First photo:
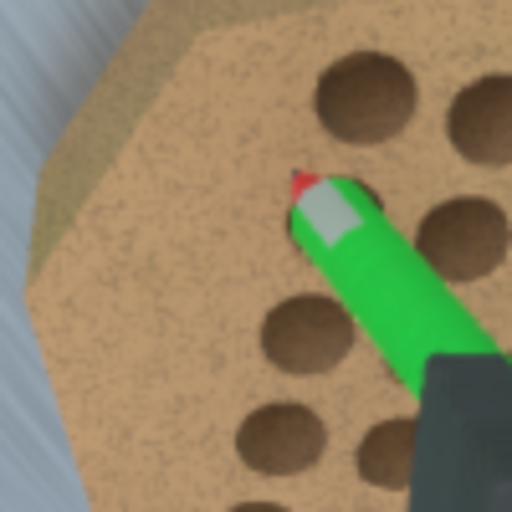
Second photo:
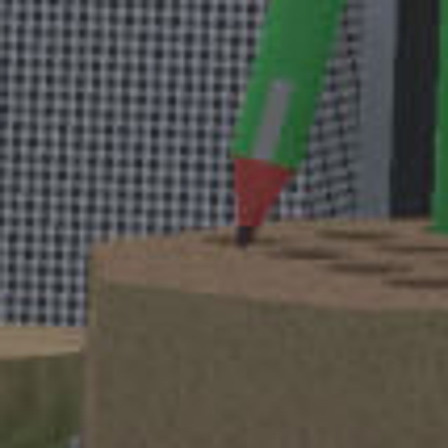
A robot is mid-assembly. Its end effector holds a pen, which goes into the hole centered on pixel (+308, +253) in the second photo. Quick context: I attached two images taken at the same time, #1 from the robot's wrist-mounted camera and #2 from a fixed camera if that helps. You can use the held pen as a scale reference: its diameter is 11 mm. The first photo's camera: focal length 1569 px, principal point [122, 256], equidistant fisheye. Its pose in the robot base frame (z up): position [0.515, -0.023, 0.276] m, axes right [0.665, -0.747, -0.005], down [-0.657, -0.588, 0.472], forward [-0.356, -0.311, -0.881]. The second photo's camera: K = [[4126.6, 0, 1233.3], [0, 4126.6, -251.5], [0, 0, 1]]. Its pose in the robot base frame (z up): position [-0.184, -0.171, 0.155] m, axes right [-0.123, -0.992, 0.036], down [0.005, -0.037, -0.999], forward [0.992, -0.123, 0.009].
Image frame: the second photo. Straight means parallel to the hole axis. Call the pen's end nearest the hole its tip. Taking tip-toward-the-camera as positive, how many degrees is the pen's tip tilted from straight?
8 degrees
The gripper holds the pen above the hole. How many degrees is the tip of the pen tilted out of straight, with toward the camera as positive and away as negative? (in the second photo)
+8°
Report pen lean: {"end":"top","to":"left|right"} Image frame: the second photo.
{"end":"top","to":"right"}
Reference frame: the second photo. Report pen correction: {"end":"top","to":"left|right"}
{"end":"top","to":"left"}
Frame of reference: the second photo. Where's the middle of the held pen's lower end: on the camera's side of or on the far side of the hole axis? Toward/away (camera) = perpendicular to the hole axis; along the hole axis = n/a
far side
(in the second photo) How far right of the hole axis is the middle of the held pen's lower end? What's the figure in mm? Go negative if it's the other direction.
-10.0
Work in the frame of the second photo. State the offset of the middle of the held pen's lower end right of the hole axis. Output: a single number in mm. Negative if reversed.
-10.0
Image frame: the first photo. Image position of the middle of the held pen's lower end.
[294, 172]
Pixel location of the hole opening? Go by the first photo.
[336, 223]
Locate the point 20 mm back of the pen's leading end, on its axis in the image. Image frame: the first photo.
[348, 238]
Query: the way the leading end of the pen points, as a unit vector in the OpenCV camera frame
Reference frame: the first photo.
[-0.26, -0.47, 0.85]
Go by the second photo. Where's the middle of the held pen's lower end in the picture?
[241, 248]
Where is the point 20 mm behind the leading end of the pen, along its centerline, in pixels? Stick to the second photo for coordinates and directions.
[275, 121]
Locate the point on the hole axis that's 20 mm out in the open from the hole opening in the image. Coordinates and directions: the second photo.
[313, 122]
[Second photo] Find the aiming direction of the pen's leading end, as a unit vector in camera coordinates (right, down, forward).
[-0.22, 0.96, -0.20]
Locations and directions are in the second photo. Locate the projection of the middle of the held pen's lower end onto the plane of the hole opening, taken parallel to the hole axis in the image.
[241, 250]
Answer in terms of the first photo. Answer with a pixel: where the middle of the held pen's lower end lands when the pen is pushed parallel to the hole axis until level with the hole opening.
[294, 171]
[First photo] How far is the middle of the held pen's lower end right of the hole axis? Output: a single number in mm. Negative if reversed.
-4.1
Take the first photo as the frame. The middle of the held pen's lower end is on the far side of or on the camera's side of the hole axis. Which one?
camera's side
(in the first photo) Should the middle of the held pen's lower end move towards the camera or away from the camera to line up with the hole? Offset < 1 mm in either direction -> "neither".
away
